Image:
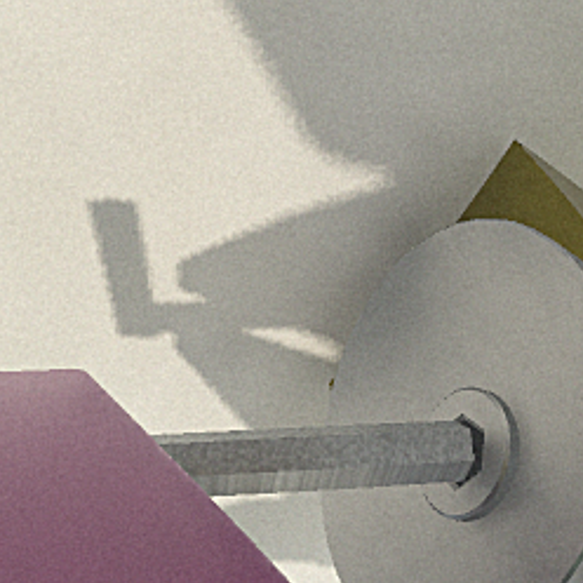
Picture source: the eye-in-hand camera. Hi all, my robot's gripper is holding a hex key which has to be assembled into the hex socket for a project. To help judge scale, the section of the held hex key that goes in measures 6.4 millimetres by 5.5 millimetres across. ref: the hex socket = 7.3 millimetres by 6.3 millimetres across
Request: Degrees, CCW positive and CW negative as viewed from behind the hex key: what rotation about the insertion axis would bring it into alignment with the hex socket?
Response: -8.2°

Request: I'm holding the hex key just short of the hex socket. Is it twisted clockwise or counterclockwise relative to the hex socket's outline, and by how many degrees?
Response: Counterclockwise, 8.2 degrees.

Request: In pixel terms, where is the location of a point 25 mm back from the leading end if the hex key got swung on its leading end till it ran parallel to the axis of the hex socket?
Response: [267, 397]

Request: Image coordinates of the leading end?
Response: [462, 450]

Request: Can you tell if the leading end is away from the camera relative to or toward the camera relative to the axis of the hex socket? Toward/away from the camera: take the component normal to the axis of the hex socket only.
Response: toward

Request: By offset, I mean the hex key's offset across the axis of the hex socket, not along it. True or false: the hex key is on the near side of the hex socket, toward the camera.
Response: True

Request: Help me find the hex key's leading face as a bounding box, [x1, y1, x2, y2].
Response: [449, 421, 476, 479]

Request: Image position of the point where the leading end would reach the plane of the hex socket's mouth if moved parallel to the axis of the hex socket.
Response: [469, 452]

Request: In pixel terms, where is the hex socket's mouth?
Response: [459, 451]

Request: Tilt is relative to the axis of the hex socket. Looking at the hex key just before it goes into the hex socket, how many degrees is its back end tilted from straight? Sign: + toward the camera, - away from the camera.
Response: -14.7°

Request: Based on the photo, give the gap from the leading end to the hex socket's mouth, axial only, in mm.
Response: 1.1 mm
